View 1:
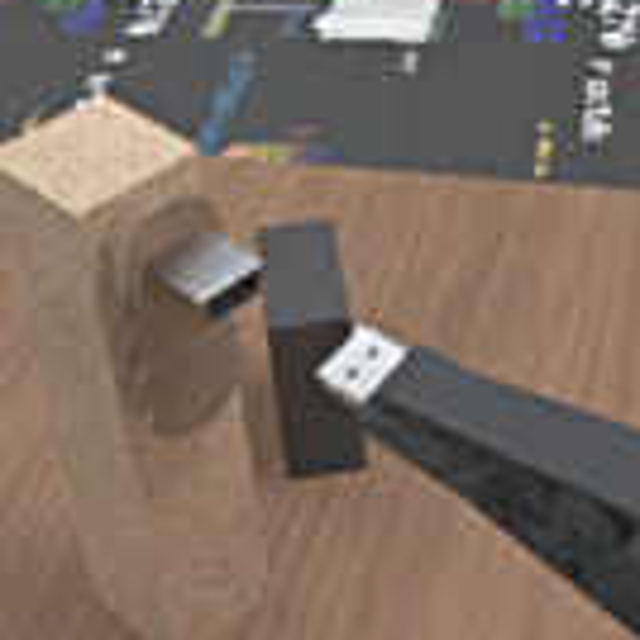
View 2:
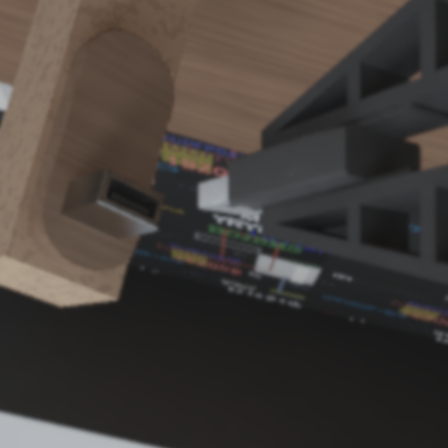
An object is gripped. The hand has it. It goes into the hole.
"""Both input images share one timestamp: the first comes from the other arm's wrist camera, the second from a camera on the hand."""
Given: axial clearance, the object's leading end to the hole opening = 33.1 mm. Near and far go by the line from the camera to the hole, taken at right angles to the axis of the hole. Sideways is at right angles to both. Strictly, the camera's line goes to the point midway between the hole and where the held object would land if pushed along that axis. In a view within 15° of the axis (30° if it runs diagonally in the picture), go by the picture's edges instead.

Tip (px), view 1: x=343, y=356
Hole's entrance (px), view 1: x=232, y=296
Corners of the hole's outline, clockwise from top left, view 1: x=206, y=302, x=255, y=271, x=258, y=290, x=209, y=322
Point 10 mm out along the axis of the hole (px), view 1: x=267, y=318
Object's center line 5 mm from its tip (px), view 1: x=363, y=368
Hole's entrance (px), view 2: x=133, y=199
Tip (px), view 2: x=225, y=200
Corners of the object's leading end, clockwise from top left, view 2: x=198, y=183, x=250, y=192, x=250, y=216, x=198, y=208
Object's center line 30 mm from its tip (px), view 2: x=340, y=170
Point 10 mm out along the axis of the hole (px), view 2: x=157, y=191
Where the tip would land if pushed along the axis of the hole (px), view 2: x=134, y=224
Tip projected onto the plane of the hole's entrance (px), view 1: x=222, y=280
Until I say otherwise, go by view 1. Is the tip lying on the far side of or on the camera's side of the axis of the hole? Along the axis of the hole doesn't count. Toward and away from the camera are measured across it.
Camera's side
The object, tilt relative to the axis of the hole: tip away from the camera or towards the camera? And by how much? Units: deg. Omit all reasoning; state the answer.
0°
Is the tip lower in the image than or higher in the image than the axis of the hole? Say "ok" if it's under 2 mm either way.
ok
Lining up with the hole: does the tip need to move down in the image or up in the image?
Down
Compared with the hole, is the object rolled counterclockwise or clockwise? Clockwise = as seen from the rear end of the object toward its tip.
Counterclockwise
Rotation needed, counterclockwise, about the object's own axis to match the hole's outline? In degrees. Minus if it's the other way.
-16
